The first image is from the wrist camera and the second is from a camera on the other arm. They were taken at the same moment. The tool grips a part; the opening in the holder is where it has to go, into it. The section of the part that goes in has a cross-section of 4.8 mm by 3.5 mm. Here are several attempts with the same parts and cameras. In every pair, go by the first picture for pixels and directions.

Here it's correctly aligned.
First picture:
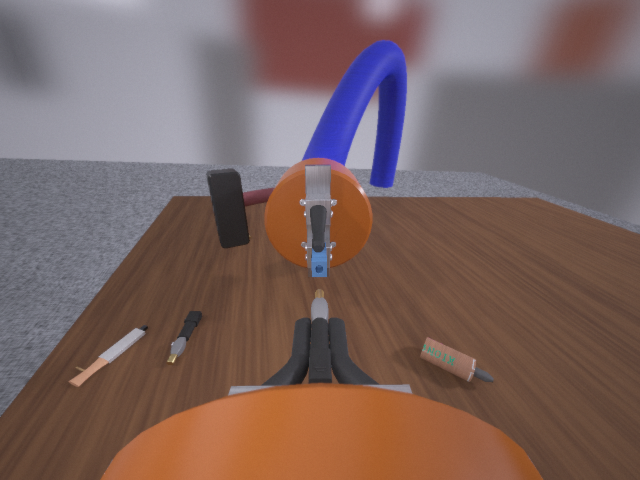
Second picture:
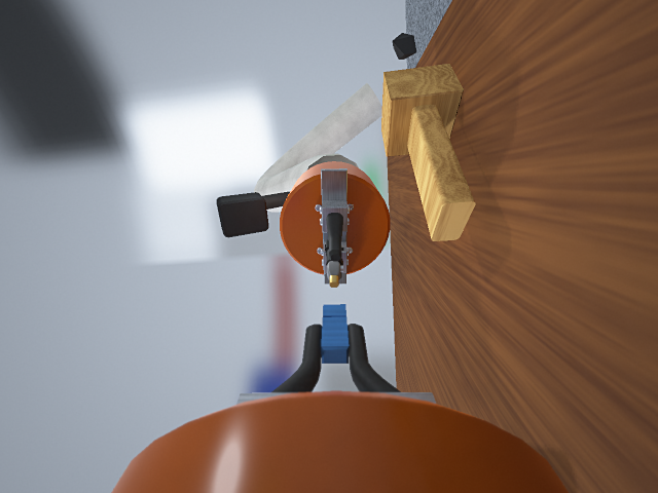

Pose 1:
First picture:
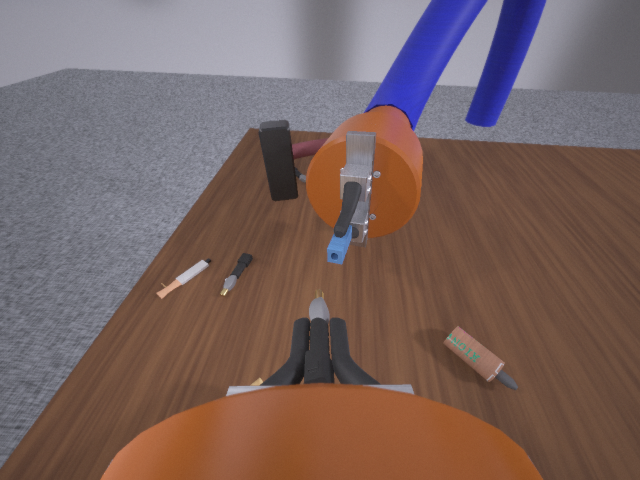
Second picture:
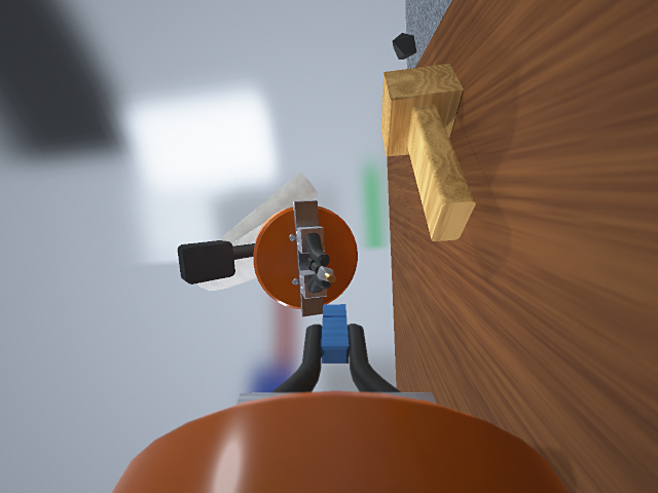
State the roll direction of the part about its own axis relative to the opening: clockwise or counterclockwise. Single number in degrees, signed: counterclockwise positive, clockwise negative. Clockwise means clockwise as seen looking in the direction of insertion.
+22
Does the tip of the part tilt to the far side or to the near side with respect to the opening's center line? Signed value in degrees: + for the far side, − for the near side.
+20
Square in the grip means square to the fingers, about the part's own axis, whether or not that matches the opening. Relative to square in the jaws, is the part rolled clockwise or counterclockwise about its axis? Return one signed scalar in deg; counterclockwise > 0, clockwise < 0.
+22
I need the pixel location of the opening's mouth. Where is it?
(334, 256)
